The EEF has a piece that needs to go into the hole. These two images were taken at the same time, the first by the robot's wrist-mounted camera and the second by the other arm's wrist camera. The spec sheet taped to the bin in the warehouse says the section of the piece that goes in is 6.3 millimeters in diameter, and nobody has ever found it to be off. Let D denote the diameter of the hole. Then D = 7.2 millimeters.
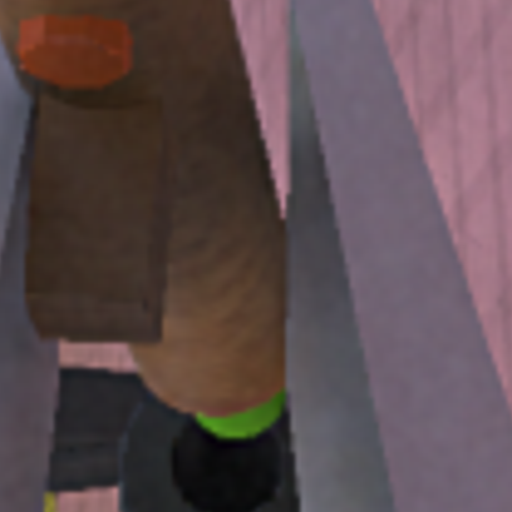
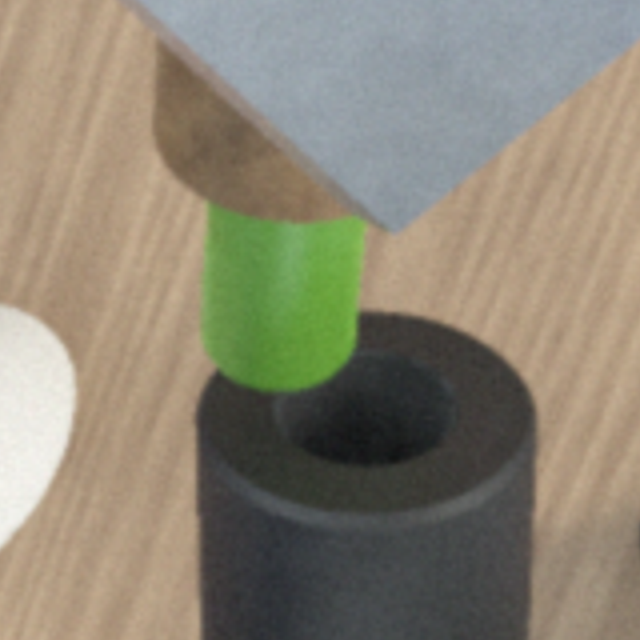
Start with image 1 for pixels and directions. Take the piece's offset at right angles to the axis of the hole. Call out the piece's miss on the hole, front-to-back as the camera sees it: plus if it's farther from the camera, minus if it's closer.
+3.8 mm
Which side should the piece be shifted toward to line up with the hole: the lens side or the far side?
the lens side
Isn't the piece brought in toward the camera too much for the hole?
No
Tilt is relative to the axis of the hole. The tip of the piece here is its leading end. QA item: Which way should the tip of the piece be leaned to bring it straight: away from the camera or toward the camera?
The tip should be leaned 5° toward the camera.
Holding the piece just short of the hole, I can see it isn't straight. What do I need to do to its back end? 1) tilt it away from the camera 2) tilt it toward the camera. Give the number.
1
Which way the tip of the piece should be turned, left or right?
It should be turned to the left.
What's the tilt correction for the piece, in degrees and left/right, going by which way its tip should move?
7° left
